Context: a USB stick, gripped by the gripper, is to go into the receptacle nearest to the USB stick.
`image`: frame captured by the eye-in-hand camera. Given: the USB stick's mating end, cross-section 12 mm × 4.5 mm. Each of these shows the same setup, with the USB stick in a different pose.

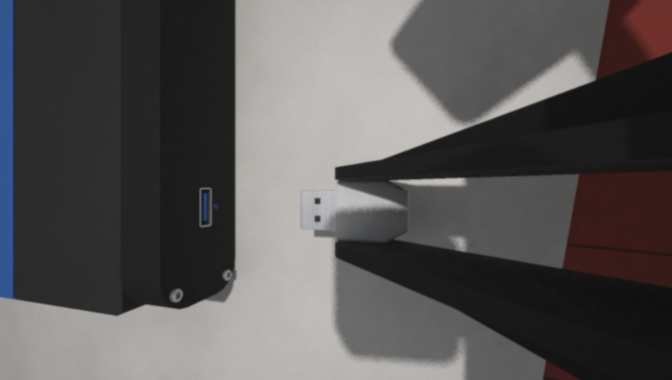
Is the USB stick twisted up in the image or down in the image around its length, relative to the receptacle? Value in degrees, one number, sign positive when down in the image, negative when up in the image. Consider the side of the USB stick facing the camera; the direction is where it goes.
0
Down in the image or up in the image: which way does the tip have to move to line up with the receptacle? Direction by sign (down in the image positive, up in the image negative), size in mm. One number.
0.0
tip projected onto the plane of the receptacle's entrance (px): (205,207)

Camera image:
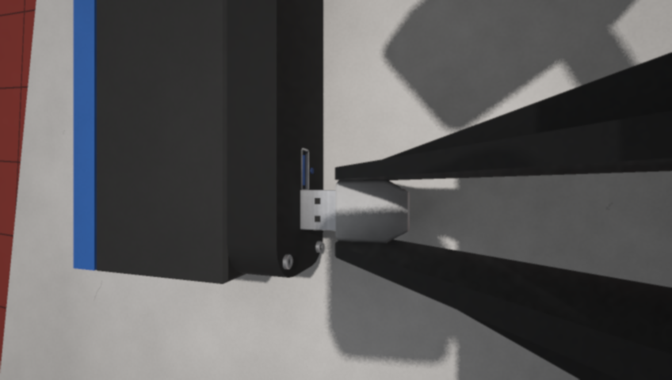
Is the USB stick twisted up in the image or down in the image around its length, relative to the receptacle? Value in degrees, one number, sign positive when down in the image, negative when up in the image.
0
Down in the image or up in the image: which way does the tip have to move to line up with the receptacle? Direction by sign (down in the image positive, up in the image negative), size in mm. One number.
-12.3
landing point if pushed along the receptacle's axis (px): (302,209)
